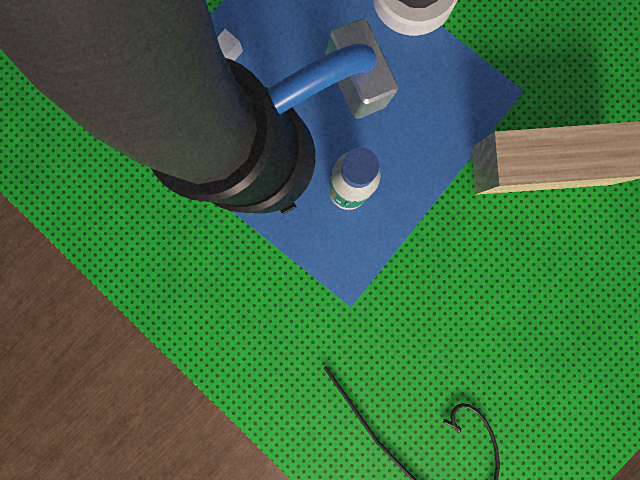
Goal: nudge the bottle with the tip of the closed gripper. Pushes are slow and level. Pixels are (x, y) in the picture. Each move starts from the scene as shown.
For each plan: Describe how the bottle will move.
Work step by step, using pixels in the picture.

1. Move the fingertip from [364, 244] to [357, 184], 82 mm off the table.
Center of mass: [353, 181]
The push is 82 mm up, and the edge of the base is 21 mm past the center of mass.
Tipping takes table friction over about 0.3, and most tables have more.
Answer: It starts to tip over.

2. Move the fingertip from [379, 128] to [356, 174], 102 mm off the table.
Center of mass: [353, 181]
The push is 102 mm up, and the edge of the base is 21 mm past the center of mass.
Tipping takes table friction over about 0.2, and most tables have more.
Answer: It starts to tip over.
